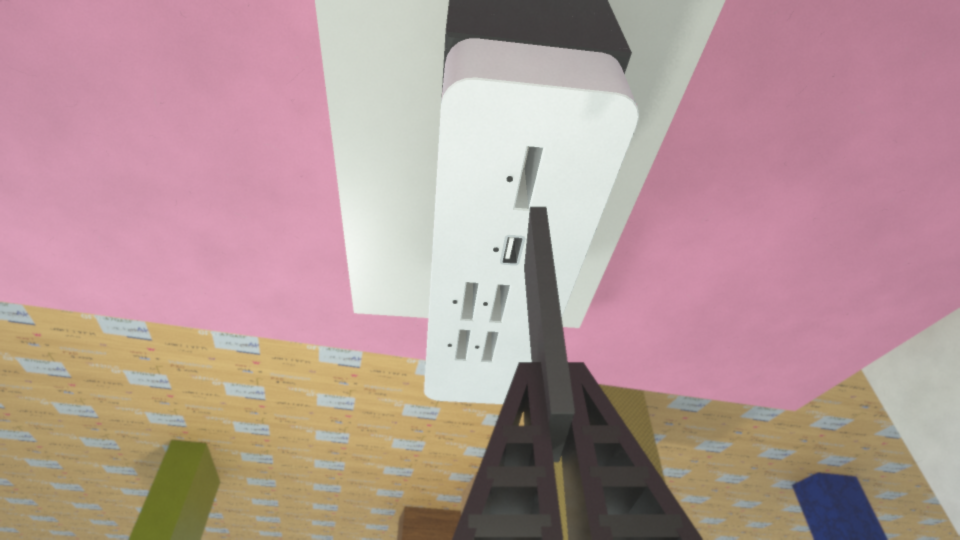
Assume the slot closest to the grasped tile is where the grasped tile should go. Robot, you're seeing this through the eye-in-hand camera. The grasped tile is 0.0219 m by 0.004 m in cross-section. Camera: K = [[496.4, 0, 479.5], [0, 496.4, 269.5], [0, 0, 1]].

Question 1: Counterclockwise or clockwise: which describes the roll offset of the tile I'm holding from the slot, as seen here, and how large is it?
Counterclockwise, 6°.
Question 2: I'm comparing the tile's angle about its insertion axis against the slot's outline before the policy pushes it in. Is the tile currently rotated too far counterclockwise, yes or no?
Yes.
